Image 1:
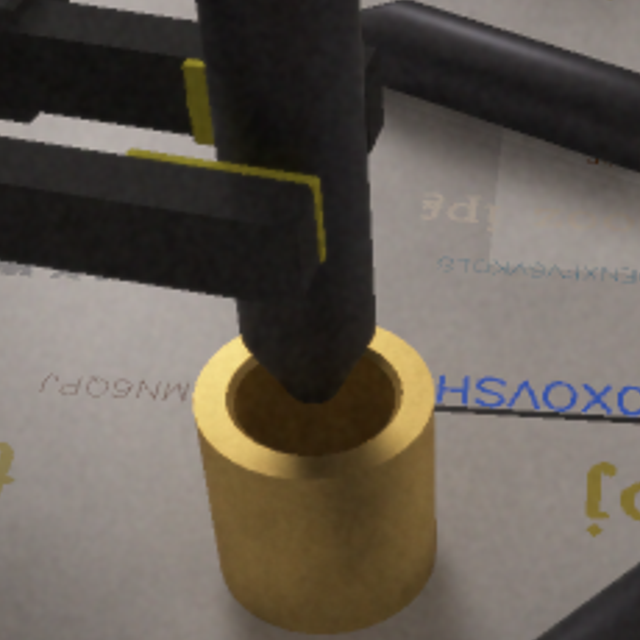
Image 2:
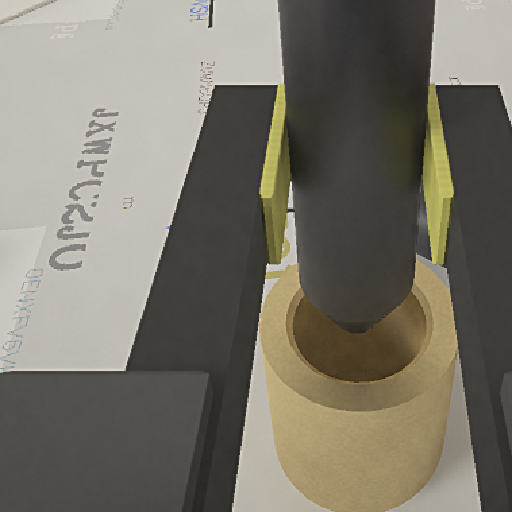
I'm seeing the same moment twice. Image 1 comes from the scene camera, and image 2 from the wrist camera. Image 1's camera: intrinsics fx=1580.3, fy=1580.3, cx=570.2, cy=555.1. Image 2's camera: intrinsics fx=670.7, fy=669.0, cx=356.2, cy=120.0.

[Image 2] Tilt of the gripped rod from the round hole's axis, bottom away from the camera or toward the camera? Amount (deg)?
0°

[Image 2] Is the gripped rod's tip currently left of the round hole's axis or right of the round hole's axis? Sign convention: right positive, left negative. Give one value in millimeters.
-0.6

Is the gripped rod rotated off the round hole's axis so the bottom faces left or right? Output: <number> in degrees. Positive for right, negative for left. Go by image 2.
0
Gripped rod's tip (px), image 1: (313, 386)
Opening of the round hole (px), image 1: (314, 394)
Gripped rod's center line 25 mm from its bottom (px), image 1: (303, 268)
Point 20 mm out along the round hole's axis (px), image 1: (306, 301)
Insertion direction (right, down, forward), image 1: [-0.05, 0.66, 0.75]
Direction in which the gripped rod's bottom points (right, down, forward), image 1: [-0.05, 0.66, 0.75]
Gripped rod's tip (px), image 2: (356, 315)
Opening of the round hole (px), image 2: (359, 318)
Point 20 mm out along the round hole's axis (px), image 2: (359, 249)
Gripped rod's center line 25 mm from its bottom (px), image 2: (356, 226)
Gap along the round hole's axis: 1.1 mm
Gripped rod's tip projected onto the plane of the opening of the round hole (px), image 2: (356, 319)
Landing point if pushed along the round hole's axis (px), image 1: (314, 391)
